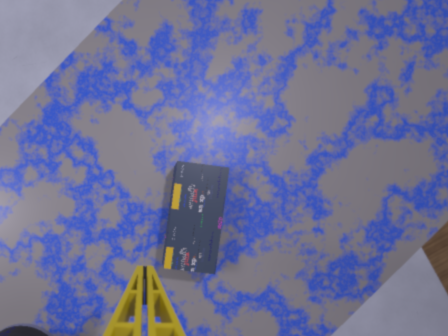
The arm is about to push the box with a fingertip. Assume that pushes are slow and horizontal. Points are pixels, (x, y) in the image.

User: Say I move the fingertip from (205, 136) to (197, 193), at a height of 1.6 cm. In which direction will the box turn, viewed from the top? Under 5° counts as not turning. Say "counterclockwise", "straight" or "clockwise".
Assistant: straight

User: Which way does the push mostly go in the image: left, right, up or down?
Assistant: down
